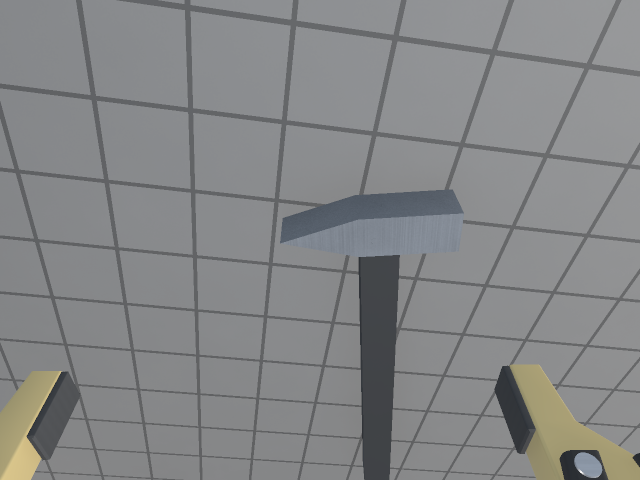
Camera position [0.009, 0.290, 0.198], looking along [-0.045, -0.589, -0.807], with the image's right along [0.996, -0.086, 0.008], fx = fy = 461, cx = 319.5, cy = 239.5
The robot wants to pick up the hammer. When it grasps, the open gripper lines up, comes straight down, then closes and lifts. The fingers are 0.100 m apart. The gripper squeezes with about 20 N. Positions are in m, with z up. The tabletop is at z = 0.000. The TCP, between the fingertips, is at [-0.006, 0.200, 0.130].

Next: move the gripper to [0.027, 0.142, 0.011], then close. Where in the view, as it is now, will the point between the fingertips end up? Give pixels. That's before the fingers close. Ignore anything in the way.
[377, 254]

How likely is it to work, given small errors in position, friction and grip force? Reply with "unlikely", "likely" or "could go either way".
likely
